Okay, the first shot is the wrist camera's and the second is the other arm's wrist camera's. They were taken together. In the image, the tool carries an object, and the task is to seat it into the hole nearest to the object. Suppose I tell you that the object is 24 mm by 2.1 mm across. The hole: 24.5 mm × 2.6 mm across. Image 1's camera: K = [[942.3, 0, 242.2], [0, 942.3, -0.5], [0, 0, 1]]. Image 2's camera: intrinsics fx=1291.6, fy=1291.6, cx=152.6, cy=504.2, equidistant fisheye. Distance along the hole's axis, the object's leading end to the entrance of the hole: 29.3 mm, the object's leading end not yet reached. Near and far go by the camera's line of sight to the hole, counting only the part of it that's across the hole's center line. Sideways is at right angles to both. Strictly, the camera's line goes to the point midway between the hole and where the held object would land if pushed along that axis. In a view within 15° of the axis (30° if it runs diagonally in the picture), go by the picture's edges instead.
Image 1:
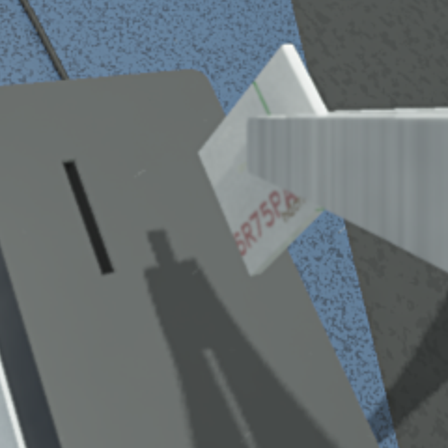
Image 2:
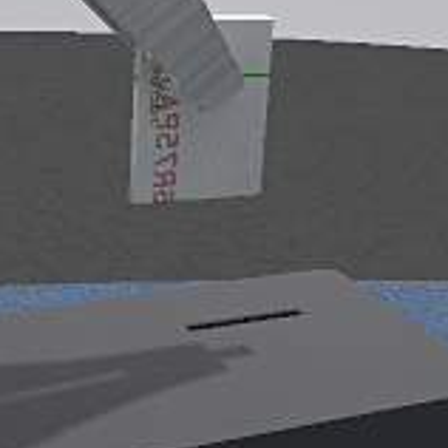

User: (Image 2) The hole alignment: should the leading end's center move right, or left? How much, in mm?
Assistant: Right, 10.5 mm

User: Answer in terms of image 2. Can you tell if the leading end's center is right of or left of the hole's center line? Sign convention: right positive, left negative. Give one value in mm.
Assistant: -10.5

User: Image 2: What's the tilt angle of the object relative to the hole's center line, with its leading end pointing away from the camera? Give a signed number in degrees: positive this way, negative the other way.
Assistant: -1

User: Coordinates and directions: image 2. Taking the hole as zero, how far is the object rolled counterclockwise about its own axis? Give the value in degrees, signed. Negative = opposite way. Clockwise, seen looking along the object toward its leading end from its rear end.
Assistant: -2

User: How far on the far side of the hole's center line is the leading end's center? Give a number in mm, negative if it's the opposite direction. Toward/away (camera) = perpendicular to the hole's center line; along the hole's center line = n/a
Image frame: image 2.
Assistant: -16.1
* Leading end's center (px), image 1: (227,211)
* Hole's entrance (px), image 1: (88,214)
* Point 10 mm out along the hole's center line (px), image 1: (107,189)
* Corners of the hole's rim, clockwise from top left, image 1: (63,161), (74,159), (115,271), (103,273)
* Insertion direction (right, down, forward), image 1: [-0.46, 0.62, 0.63]
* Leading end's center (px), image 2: (195,198)
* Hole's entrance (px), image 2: (245,319)
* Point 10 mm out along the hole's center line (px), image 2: (249,271)
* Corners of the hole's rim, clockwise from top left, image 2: (186,325), (296,308), (303,313), (192,330)
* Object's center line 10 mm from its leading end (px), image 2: (199,142)
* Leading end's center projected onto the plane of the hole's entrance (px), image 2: (188,350)
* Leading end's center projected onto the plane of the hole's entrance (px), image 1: (158,284)
